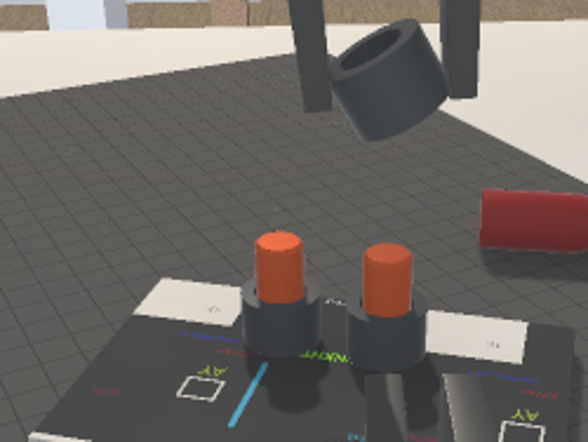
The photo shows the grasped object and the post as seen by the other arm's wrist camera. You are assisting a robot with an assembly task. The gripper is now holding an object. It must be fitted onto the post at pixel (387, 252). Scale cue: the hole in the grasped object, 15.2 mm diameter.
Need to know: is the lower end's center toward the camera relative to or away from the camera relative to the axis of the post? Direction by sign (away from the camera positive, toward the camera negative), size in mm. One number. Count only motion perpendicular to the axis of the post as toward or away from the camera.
-31.2
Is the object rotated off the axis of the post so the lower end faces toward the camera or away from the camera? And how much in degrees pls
Away, 3 deg
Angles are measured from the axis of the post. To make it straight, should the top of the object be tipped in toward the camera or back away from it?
It should be tipped 3 degrees back away from the camera.
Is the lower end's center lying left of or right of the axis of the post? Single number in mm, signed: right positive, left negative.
+3.2
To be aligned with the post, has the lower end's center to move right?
No
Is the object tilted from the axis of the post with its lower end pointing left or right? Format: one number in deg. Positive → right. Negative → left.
+30
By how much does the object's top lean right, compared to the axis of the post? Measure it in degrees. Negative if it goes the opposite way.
-30
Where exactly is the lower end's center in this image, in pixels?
(405, 111)
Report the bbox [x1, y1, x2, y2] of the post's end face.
[366, 243, 409, 262]
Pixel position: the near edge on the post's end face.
(387, 262)
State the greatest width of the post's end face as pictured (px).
43 px
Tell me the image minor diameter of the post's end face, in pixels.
19 px
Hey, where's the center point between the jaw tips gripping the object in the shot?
(388, 93)
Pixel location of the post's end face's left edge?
(366, 252)
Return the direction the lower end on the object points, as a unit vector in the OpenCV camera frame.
[0.51, 0.74, 0.45]
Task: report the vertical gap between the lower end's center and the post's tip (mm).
50.4 mm
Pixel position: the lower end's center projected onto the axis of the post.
(393, 69)
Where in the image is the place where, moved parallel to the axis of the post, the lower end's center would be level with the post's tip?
(398, 311)
